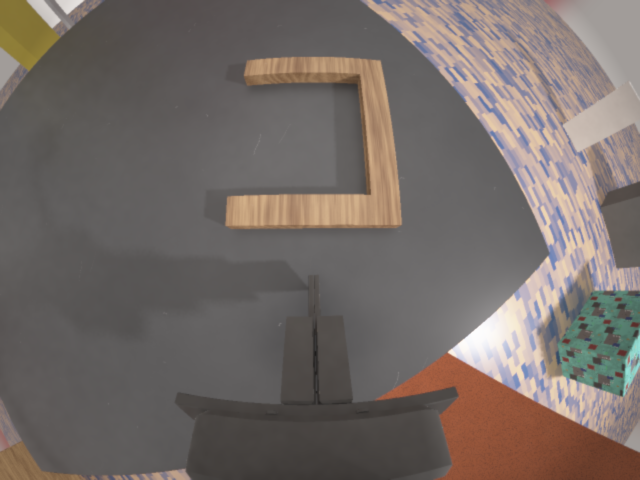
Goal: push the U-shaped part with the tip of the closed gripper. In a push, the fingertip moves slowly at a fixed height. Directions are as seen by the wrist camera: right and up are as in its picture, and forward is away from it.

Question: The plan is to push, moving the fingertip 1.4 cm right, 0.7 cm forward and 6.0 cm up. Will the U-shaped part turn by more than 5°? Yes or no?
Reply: No
